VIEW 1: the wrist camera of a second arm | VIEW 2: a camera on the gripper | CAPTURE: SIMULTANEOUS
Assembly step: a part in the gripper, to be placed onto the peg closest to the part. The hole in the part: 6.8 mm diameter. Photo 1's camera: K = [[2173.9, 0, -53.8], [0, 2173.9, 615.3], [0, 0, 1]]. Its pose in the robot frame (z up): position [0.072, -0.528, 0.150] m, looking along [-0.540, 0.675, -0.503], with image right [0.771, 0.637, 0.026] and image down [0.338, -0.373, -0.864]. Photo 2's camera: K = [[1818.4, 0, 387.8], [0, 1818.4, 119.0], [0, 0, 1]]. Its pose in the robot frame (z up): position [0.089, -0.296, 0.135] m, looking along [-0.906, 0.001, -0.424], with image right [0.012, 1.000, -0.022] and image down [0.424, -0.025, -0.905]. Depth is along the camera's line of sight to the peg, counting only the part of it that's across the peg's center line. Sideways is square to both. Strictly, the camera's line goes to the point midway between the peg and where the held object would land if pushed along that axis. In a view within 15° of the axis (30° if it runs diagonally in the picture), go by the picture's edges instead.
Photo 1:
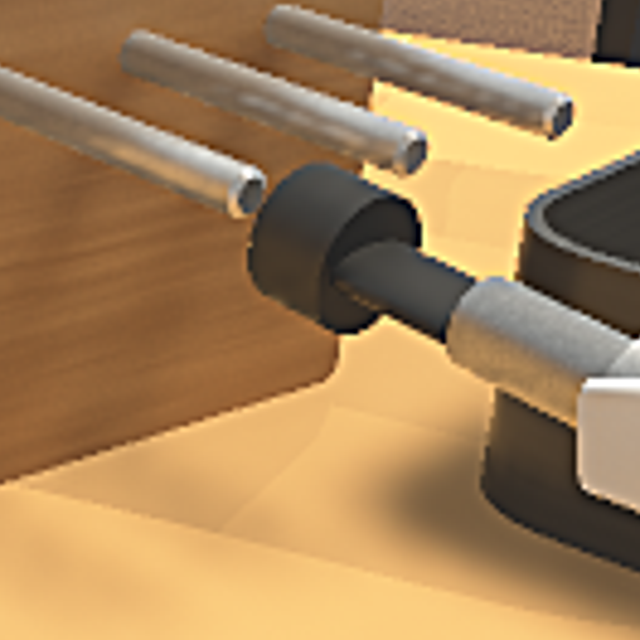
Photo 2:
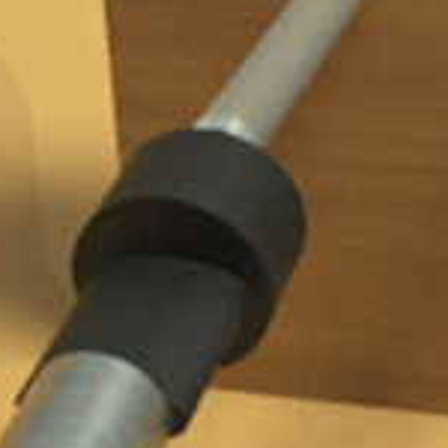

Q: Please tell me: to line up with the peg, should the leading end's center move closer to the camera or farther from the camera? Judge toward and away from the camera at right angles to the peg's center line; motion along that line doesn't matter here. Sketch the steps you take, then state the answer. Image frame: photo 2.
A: Photo 2: leading end at (212, 212), peg at (220, 151)
Photo 1: leading end at (298, 230), peg at (251, 195)
Let g be the gap along the axis, d the offset away from photo 2's camera, and s the offset to the right in photo 2
s ≈ 2.5 mm
In photo 2 it looks 4.7 mm out along the axis: 0.53 g + 0.85 d - 0.01 s = 4.7
In photo 1 it looks 6.6 mm out along the axis: 0.75 g - 0.1 d + 0.66 s = 6.6
Solving: g = 6.8 mm, d = 1.3 mm
=> Closer
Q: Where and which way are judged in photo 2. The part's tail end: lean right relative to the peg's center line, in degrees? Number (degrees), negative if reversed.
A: 3
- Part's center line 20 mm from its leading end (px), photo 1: (425, 293)
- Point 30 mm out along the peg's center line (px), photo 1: (441, 273)
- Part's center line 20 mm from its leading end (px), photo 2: (136, 348)
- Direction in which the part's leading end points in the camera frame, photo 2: [0.21, -0.48, 0.85]
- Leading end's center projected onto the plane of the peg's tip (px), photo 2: (236, 177)
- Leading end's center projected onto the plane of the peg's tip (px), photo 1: (257, 213)
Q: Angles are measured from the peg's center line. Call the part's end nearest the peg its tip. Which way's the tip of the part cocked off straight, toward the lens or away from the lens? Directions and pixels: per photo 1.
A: Toward
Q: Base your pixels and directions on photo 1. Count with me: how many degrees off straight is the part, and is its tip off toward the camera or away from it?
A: 3 degrees, toward the camera.
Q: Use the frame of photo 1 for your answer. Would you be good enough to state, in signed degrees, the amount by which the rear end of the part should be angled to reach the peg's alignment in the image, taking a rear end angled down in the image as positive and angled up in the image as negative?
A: -3°
